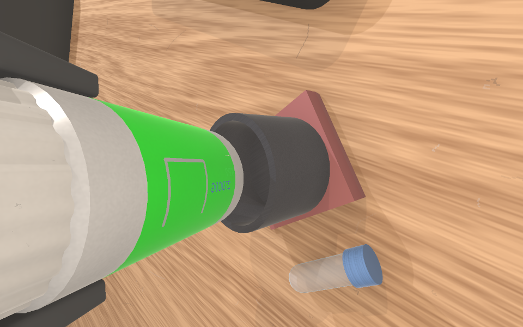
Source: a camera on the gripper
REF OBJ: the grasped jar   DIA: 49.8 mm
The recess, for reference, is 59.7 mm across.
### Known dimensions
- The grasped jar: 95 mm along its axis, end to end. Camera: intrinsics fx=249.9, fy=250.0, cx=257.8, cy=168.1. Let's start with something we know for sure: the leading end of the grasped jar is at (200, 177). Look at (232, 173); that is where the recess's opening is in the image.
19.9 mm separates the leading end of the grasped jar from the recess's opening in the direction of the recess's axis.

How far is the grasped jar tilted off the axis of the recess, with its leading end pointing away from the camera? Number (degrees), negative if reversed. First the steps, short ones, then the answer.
If it were straight, the grasped jar would be seen about 61° from end-on
It's seen about 31° from end-on
Its back end leans 61 - 31 = 30° nearer to the camera, so its leading end points further from the camera
Final answer: +30
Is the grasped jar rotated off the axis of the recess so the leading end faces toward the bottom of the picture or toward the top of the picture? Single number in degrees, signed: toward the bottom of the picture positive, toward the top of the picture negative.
+1
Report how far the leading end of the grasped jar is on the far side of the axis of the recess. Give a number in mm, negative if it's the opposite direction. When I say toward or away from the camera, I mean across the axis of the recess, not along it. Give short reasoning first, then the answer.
Leading end at (200, 177), recess at (232, 173)
Gap along the axis ≈ 19.9 mm
Pushed straight in, it lands at (231, 173)
Its miss has a component of 1.3 px further from the camera
Scale that way ≈ 1.04 px/mm
Offset = 1.3 / 1.04 = 1.2 mm
Final answer: +1.2
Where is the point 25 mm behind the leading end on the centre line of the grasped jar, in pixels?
(169, 180)
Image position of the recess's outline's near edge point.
(269, 169)
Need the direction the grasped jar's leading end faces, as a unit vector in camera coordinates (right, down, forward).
[0.30, -0.01, 0.95]
